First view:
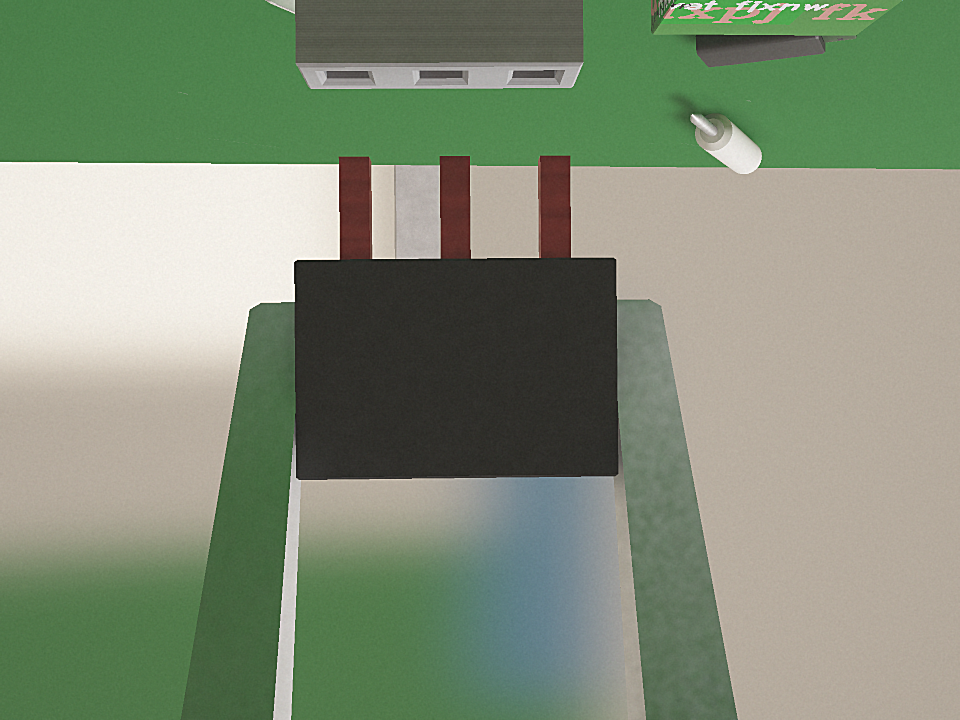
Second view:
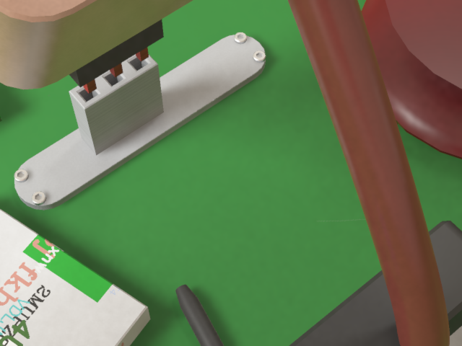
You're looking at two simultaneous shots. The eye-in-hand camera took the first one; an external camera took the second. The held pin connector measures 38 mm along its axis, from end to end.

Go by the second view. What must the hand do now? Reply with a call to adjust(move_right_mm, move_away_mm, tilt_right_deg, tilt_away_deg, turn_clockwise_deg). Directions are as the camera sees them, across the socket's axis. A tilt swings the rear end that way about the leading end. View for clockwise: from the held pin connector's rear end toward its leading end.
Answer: adjust(-1.4, 6.7, 0, 0, 0)
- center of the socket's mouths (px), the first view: [440, 78]
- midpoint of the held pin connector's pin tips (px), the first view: [454, 158]
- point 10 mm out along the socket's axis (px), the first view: [441, 156]
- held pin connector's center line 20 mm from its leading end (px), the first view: [456, 324]
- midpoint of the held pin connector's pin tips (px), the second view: [116, 72]
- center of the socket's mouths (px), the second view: [113, 77]
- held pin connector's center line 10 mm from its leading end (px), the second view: [113, 55]
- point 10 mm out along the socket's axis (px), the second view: [110, 61]
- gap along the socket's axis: 0.0116 m
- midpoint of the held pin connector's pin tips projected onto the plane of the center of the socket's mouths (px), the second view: [119, 90]
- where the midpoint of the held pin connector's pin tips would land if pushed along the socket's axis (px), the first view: [453, 63]
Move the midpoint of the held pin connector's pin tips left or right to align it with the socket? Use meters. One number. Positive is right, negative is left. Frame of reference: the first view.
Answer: -0.0016
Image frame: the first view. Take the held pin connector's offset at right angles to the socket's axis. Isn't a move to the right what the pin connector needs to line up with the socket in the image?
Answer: No
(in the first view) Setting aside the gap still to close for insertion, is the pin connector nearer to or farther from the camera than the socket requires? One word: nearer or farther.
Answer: nearer
